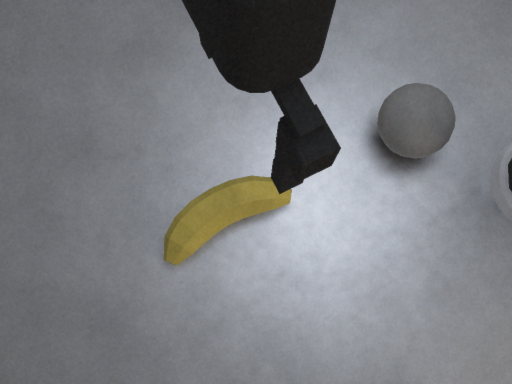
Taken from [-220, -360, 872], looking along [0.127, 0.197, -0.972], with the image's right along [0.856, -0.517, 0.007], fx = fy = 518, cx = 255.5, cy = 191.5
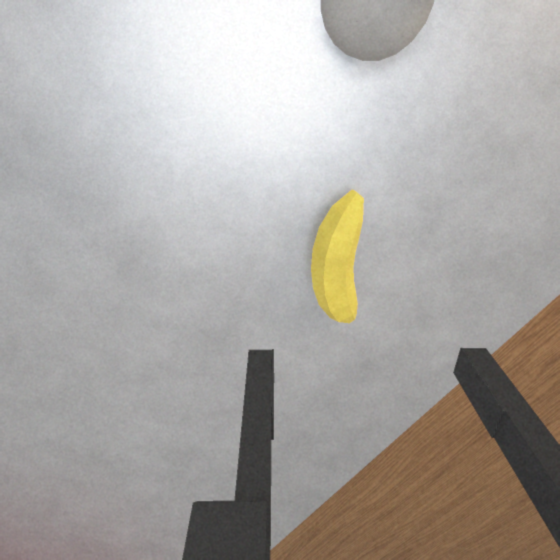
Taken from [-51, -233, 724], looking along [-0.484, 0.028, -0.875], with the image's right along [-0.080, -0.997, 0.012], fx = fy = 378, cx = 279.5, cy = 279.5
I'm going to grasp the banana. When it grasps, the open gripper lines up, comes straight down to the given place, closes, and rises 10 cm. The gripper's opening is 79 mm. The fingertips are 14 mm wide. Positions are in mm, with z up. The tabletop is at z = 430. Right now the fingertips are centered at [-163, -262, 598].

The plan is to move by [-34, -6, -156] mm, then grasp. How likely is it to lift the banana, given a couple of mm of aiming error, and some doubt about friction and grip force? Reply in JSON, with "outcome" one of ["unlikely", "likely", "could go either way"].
{"outcome": "likely"}

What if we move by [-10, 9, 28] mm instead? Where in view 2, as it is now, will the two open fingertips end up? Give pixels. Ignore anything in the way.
[252, 433] and [459, 431]

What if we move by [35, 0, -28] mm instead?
[267, 260] and [441, 259]
